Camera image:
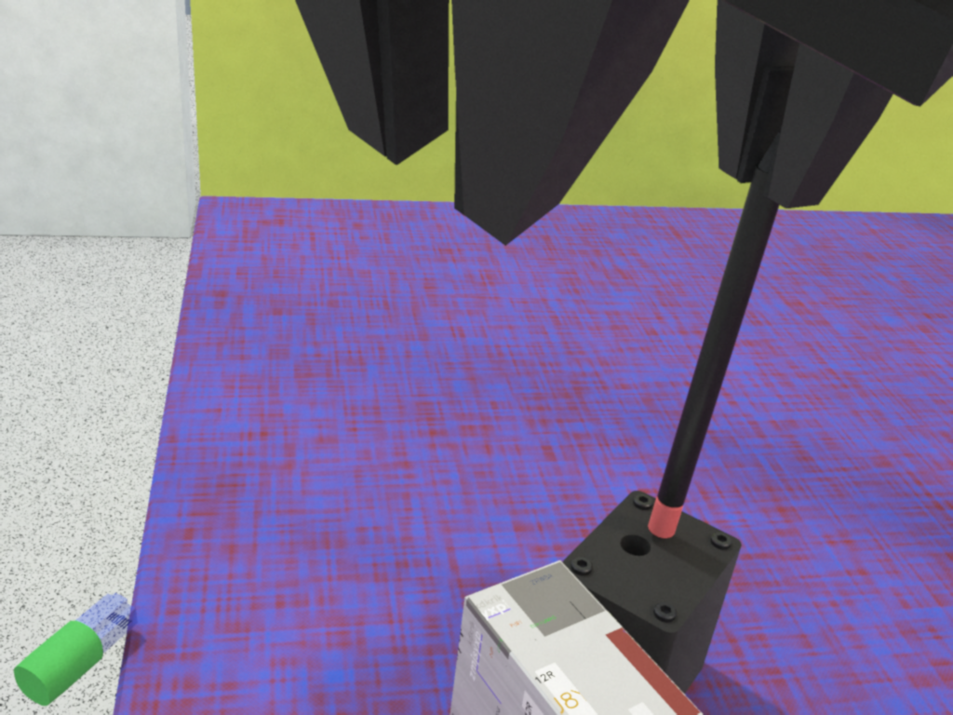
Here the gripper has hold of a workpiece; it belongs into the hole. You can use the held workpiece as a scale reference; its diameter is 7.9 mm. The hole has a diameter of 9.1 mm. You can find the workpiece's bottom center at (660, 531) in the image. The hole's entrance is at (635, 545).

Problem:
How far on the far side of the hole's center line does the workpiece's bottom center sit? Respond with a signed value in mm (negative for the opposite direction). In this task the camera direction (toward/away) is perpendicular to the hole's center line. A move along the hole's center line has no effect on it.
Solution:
6.5
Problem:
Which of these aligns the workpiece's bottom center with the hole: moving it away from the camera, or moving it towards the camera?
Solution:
Towards
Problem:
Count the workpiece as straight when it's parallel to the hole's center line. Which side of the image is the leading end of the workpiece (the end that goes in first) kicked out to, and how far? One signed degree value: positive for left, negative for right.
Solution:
2.0°
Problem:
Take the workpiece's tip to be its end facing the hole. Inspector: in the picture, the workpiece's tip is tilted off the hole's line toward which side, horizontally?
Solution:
Left
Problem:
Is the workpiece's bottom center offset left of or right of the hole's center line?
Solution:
Right
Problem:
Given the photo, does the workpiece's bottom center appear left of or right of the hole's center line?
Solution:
Right
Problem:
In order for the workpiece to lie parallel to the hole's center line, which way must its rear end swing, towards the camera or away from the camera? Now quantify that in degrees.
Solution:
0.2 deg away
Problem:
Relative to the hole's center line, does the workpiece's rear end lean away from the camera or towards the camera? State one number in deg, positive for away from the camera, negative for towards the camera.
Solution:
-0.2
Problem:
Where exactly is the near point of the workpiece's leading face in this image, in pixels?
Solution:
(659, 537)
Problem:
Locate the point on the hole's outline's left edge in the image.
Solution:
(620, 540)
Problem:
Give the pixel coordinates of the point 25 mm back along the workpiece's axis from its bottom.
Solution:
(681, 465)
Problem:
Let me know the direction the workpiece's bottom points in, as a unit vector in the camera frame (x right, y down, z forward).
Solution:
[-0.13, 0.84, 0.53]
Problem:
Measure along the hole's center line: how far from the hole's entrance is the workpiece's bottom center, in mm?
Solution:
2.3 mm
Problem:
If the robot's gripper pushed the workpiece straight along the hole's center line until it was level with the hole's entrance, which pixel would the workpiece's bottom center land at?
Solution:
(659, 536)
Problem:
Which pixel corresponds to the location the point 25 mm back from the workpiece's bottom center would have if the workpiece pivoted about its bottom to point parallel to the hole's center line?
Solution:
(678, 464)
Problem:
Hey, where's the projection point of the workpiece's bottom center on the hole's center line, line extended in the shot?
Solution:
(636, 539)
